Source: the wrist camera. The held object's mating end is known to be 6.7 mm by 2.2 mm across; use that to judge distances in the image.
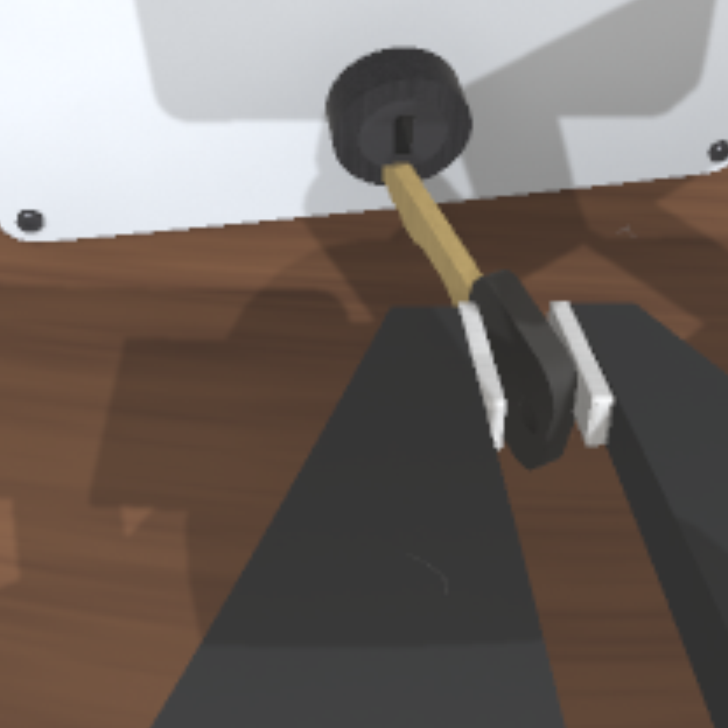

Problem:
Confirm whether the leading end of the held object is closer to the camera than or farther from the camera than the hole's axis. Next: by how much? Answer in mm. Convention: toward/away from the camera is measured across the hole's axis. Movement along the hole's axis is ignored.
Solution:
Closer, 4.1 mm
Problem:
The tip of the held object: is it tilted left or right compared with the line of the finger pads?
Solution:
Left
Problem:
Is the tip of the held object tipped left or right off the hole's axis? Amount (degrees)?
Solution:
Left, 13 degrees
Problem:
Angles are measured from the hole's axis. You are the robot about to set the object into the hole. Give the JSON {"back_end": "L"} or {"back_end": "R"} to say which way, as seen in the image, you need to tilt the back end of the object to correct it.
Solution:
{"back_end": "L"}
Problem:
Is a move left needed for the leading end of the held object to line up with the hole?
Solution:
No
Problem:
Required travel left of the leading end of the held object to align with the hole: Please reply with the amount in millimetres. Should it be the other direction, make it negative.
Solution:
-2.9
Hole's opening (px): x=403, y=135
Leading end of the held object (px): x=390, y=170
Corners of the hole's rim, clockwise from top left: x=394, y=116, x=414, y=114, x=411, y=153, x=392, y=154
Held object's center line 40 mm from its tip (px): x=543, y=413
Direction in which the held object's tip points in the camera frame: [-0.37, -0.63, 0.68]
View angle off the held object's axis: 49 degrees
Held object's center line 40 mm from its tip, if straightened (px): x=458, y=436
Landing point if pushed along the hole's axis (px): x=377, y=119
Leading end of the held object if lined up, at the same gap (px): x=417, y=185
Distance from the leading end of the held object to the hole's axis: 5.0 mm
